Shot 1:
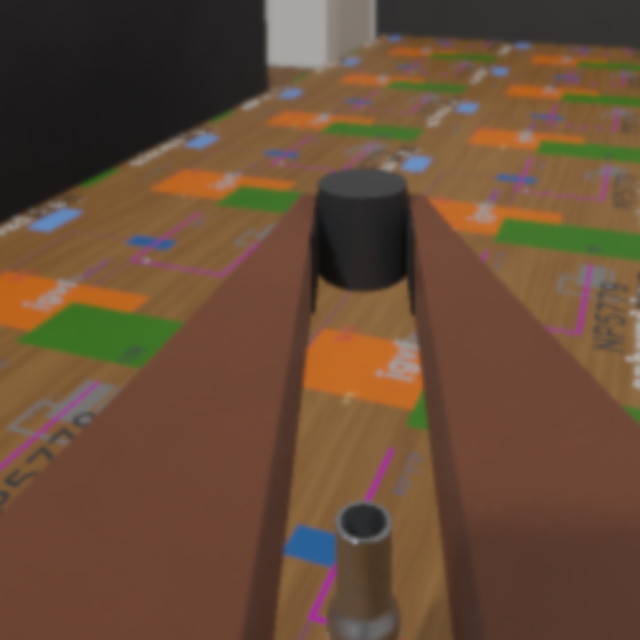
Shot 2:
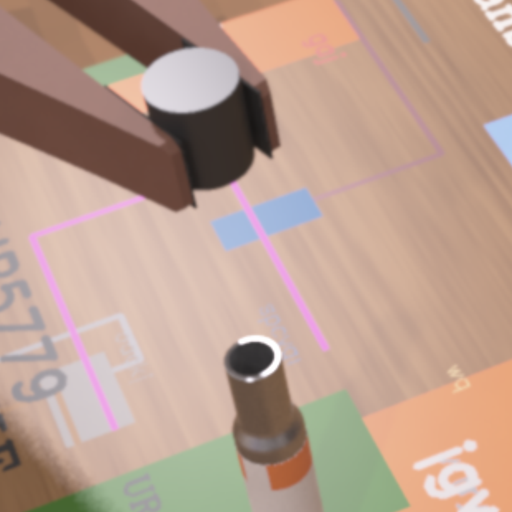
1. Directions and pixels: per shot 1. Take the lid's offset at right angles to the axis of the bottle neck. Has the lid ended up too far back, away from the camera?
Yes
